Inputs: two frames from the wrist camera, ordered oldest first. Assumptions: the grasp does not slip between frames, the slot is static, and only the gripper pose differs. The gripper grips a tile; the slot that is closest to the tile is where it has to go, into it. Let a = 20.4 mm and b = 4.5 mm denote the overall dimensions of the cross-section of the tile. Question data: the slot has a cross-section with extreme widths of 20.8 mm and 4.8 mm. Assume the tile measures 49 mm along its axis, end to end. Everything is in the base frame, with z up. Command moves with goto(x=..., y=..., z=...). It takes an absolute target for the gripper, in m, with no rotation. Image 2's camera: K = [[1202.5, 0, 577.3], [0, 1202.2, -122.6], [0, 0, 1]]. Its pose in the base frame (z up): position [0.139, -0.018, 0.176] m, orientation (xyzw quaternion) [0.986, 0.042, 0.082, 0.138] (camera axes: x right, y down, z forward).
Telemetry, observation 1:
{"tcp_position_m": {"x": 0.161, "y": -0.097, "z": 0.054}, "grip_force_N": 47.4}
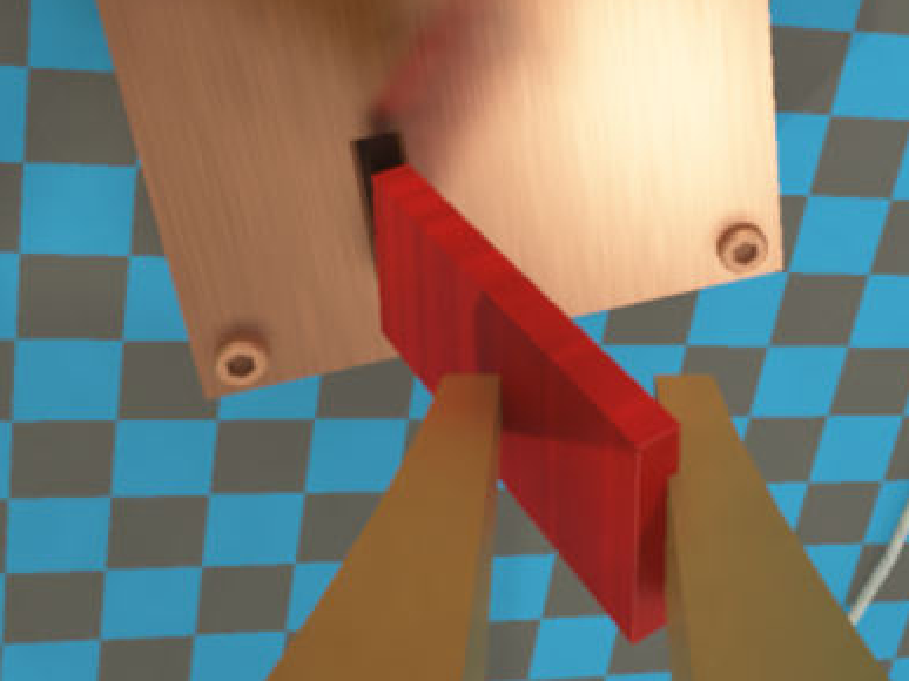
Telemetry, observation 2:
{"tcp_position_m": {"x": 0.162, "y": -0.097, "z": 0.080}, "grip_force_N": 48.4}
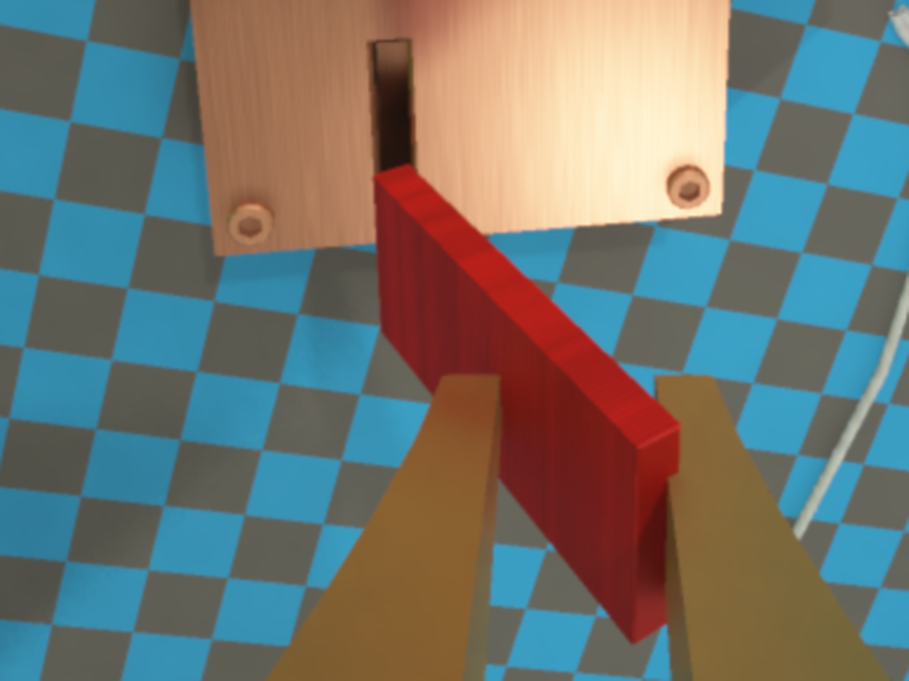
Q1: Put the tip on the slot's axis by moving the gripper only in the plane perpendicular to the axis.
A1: goto(x=0.162, y=-0.097, z=0.080)
